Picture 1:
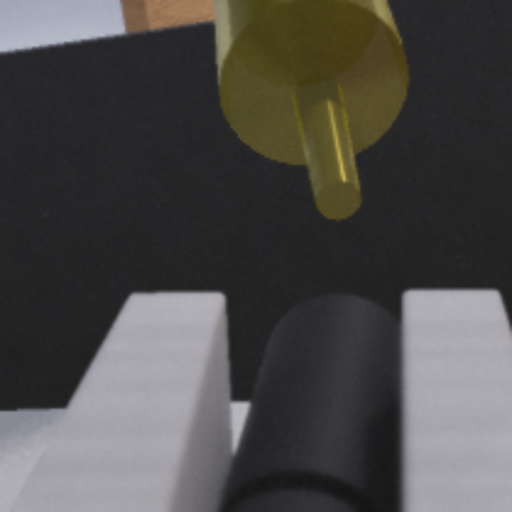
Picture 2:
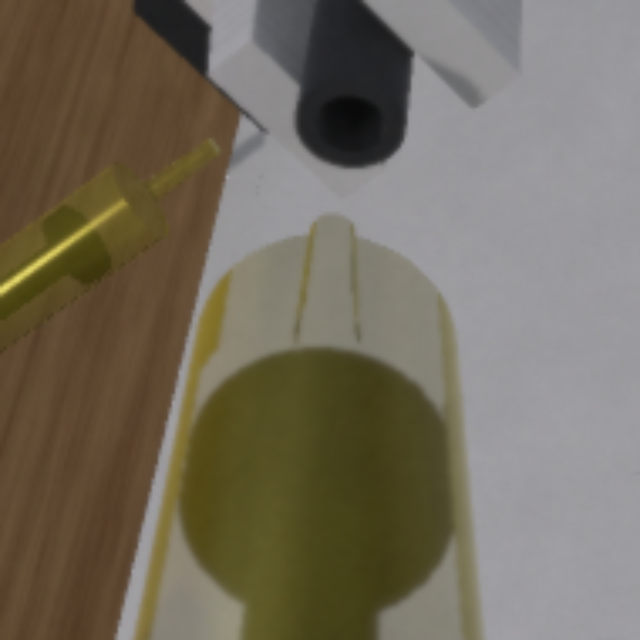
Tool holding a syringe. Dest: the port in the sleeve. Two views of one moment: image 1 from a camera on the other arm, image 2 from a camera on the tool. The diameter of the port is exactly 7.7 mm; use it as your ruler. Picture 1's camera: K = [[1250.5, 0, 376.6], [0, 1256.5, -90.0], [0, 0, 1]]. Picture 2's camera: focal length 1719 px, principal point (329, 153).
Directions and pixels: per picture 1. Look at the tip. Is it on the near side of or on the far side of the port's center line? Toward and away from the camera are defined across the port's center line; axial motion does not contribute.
Near side
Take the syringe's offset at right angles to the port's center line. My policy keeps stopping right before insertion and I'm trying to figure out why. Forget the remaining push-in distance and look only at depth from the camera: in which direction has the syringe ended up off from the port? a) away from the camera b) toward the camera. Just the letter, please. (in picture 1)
b
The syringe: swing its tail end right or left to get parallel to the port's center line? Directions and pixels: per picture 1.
Right
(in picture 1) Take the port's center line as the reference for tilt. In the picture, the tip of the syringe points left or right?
right
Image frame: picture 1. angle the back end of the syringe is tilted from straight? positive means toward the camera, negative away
+6°
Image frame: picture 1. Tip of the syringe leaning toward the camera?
No
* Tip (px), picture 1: (338, 200)
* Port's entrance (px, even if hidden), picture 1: (341, 363)
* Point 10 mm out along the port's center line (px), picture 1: (354, 298)
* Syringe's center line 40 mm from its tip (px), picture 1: (301, 19)
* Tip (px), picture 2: (332, 234)
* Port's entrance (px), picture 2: (350, 124)
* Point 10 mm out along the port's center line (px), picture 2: (342, 181)
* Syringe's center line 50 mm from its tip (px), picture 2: (315, 538)
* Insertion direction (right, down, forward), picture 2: [0.09, -0.61, 0.79]
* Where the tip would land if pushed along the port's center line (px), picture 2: (352, 94)
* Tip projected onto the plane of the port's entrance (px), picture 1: (305, 329)
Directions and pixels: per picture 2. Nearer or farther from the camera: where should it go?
farther
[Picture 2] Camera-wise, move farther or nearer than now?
Farther
